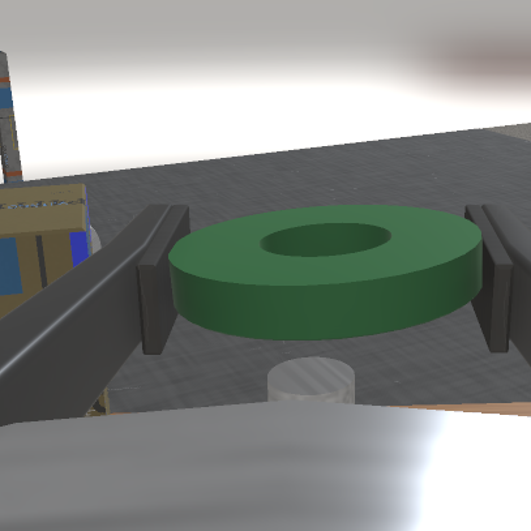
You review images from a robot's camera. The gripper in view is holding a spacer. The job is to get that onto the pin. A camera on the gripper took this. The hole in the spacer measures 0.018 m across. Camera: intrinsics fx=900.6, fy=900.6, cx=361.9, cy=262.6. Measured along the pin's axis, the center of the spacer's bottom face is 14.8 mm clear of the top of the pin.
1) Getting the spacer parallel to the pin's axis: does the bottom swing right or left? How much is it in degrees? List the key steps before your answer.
Bottom at (328, 286)
10 mm back along its center line: (323, 215)
If it were straight, that would be at (327, 216)
The difference has a component of 3.4 px left
At about 7.47 px/mm, that's 3.4 / 7.47 = 0.5 mm
Its rear end leans asin(0.5 / 10) = 3° that way, so its bottom points right
Answer: left, 3 degrees

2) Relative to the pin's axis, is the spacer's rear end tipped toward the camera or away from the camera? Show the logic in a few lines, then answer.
If it were straight, the spacer would be seen about 70° from end-on
It's seen about 73° from end-on
Its rear end leans 73 - 70 = 3° away from the camera, so its bottom points toward the camera
Answer: away

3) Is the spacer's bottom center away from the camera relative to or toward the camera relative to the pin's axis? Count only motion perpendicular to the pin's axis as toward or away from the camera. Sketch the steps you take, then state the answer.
Bottom at (328, 286), pin at (311, 375)
Gap along the axis ≈ 14.8 mm
Pushed straight on, it lands at (330, 383)
Its miss has a component of 9.1 px toward the camera
Scale that way ≈ 3.07 px/mm
Offset = 9.1 / 3.07 = 3.0 mm
Answer: toward

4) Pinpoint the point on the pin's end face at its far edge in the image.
(311, 357)

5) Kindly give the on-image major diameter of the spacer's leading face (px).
308 px

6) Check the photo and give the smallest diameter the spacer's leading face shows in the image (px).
93 px

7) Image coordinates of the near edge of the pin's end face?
(311, 395)

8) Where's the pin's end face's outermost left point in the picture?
(267, 376)

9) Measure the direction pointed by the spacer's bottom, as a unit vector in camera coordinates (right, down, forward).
[0.06, 0.96, 0.27]

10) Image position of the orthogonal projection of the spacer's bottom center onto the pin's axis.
(308, 279)
